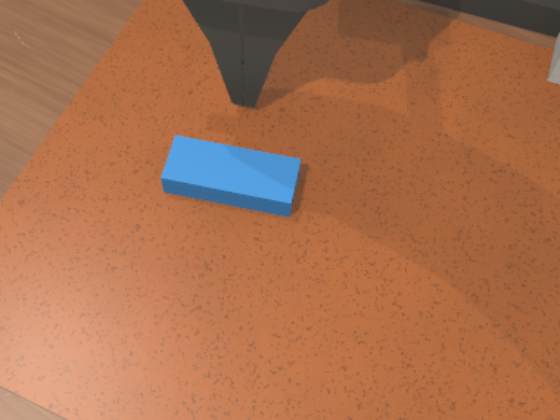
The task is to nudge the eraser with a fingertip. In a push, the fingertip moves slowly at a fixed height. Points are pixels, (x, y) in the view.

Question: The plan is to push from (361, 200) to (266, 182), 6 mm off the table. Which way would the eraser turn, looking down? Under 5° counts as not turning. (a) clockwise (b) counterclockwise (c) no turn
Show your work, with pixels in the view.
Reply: In the view, it goes mostly left.
The center of mass is at (231, 175).
The push's line passes through the center of mass.
Pushing left, through the center of mass, slides it with almost no turn.
Answer: c
